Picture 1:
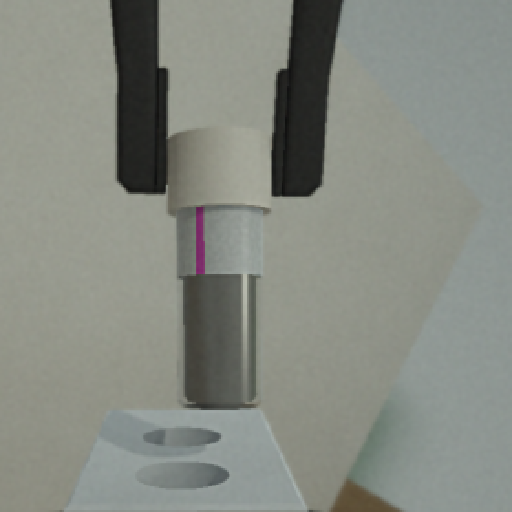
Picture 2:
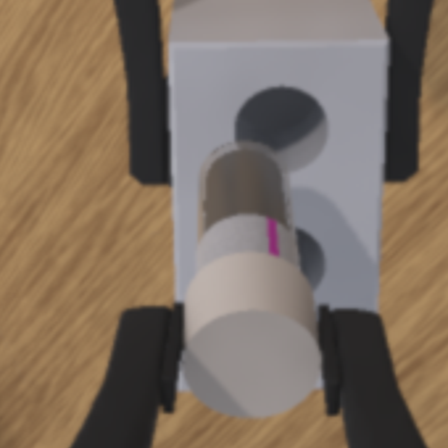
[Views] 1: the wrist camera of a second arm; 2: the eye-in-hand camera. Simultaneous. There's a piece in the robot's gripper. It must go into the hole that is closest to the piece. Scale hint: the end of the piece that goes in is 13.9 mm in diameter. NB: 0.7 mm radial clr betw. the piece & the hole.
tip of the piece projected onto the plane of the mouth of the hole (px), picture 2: [242, 149]
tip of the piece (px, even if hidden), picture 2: [243, 176]
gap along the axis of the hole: 10.6 mm
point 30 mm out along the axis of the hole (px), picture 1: [180, 287]
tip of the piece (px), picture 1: [220, 406]
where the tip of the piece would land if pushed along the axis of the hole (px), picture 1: [220, 468]
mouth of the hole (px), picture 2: [281, 130]
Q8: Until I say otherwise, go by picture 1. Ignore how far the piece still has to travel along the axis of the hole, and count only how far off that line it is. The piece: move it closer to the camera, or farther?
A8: Closer
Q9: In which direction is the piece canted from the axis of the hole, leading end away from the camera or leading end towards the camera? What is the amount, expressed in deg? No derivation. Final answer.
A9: 7° towards
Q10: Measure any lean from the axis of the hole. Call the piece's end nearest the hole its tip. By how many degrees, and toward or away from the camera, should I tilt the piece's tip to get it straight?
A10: 7 degrees, away from the camera.
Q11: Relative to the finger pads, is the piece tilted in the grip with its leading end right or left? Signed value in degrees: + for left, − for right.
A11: -2
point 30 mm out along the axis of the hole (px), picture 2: [293, 214]
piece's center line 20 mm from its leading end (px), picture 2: [247, 253]
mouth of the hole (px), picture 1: [181, 474]
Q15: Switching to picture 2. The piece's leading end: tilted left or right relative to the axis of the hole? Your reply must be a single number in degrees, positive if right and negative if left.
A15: 1
